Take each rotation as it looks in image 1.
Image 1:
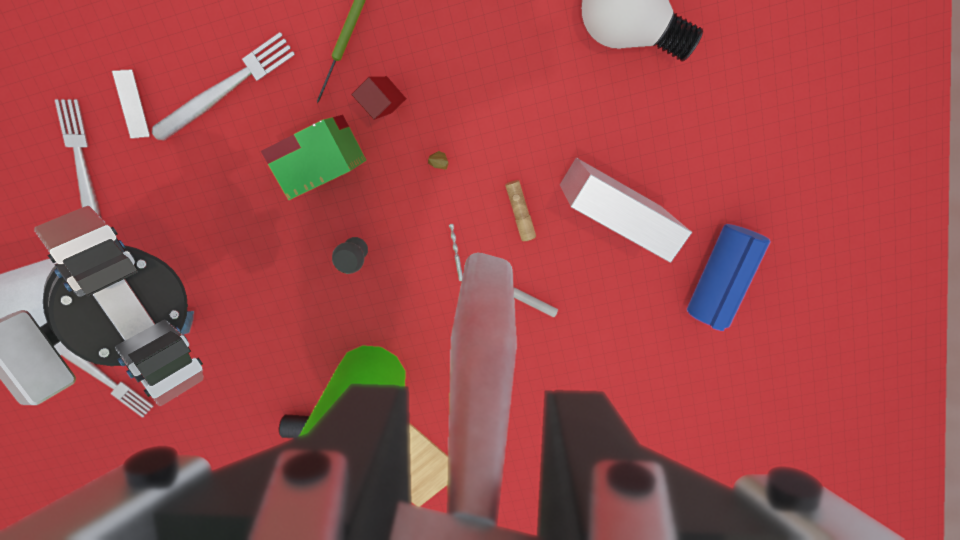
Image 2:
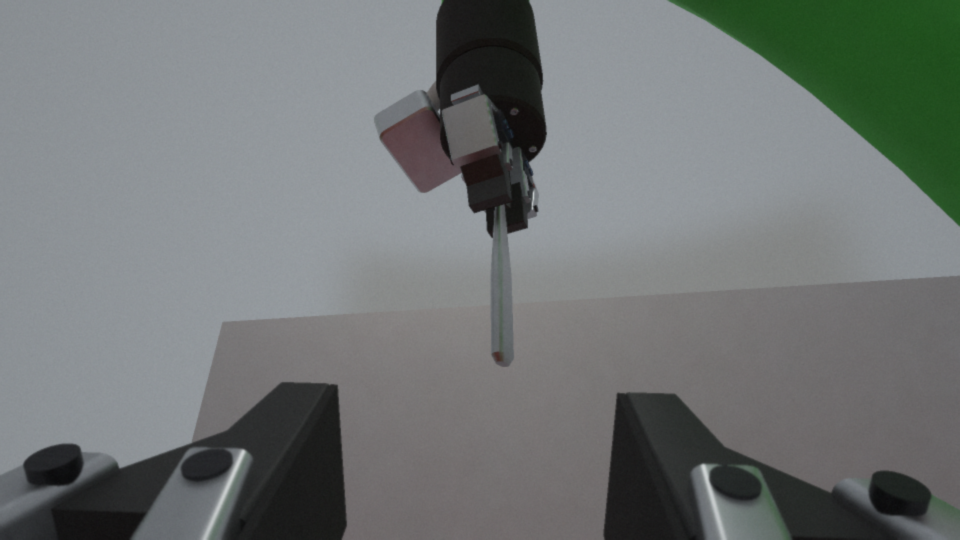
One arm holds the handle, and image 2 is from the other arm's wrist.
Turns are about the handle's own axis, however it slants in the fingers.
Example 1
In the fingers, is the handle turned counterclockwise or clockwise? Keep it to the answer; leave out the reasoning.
Clockwise
